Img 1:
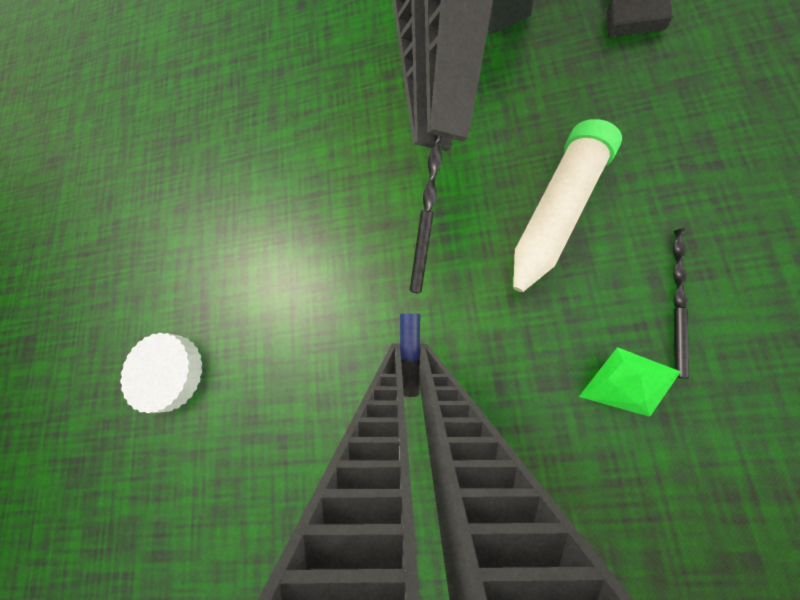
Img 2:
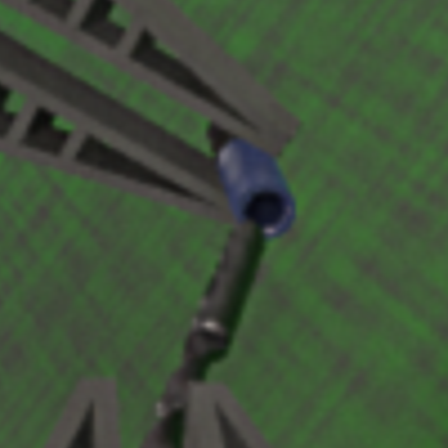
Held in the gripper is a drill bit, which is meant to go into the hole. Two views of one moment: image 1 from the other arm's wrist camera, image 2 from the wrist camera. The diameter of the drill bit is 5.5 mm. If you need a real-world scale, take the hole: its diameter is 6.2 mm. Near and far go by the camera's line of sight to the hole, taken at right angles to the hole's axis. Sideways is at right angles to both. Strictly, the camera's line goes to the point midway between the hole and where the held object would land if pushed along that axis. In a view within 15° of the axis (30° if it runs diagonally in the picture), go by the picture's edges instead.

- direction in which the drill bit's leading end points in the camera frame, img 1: [-0.13, 0.96, 0.26]
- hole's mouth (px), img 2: (265,211)

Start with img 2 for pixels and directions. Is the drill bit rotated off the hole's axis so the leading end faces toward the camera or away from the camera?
away

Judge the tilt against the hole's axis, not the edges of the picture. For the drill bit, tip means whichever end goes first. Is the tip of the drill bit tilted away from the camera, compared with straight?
Yes
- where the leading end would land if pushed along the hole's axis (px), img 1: (415,313)
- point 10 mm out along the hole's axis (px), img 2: (276,237)
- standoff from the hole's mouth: 0.97 cm
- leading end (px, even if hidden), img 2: (248,238)
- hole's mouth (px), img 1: (410,313)
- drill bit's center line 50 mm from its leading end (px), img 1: (433,173)
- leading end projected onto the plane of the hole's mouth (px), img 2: (239,213)
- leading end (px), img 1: (415,292)
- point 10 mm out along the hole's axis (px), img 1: (410,291)
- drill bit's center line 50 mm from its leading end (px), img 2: (185,400)

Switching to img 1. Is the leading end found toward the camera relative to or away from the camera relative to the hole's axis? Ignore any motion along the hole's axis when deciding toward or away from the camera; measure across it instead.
toward

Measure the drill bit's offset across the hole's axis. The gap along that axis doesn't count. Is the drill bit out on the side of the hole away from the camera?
No

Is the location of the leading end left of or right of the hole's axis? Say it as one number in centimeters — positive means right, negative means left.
+0.22

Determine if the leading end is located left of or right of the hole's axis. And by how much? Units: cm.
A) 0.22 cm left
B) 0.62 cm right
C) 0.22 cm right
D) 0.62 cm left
C

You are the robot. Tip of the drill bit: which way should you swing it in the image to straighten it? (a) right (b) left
a

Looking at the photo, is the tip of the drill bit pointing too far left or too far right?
It's pointing too far left.
